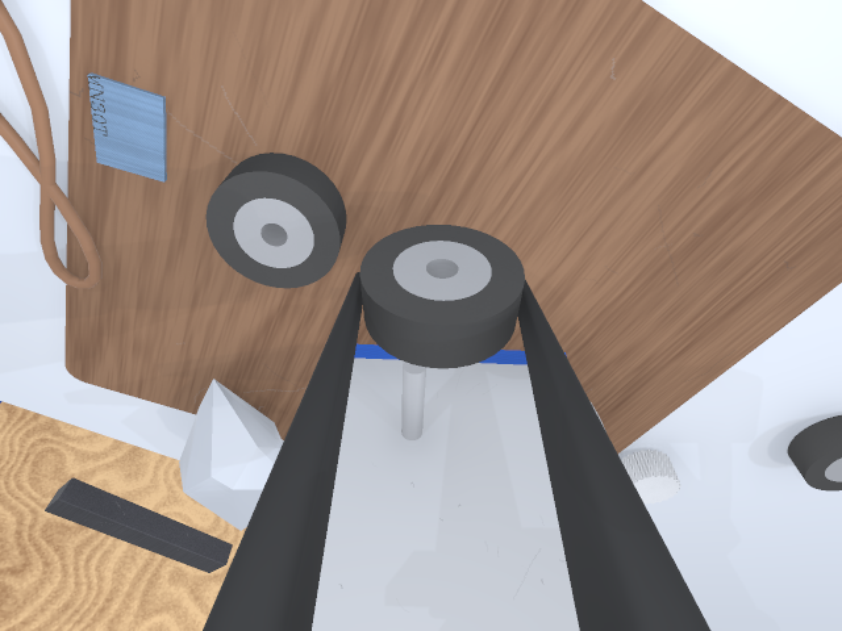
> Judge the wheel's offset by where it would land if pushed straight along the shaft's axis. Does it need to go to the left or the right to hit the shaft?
left
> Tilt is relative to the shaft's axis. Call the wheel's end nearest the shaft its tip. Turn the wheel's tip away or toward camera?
toward
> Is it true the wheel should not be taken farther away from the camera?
Yes
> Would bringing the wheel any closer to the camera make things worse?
No
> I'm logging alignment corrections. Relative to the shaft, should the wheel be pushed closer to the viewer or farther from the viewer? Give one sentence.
It should be pushed closer to the viewer.
